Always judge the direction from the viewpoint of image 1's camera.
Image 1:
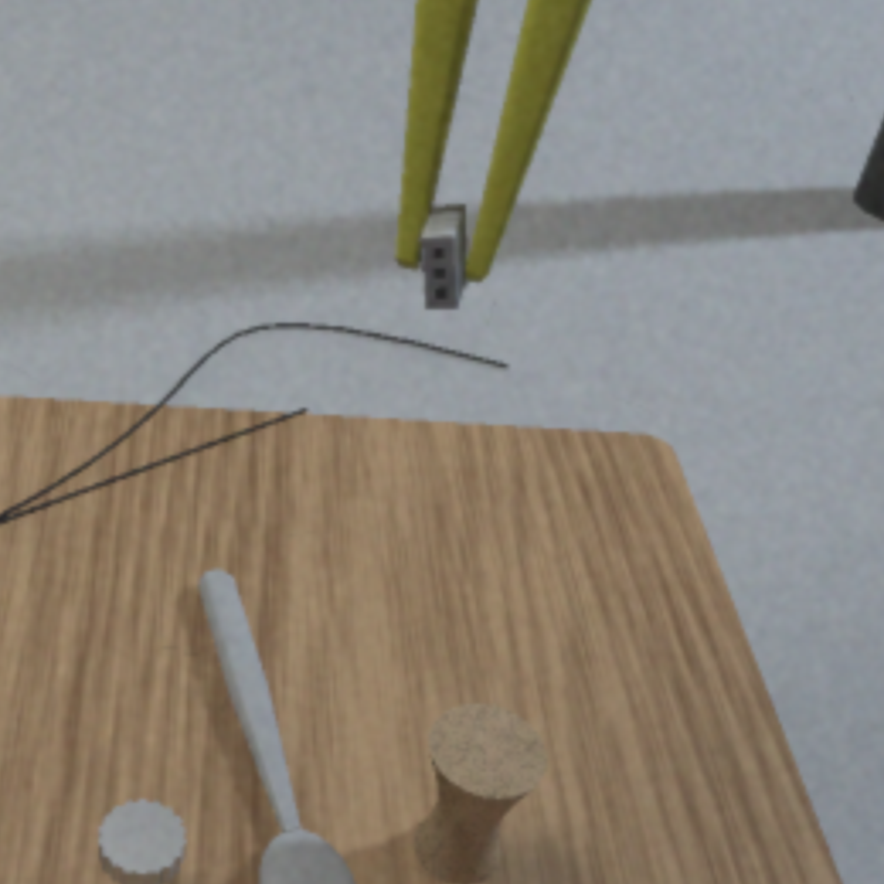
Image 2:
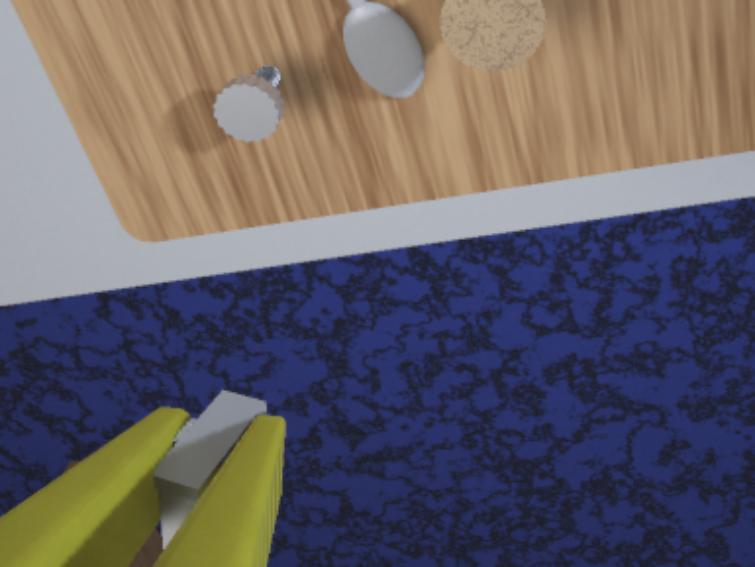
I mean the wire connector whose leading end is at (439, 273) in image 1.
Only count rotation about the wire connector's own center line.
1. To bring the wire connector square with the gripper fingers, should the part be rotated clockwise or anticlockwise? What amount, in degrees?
clockwise, 14°
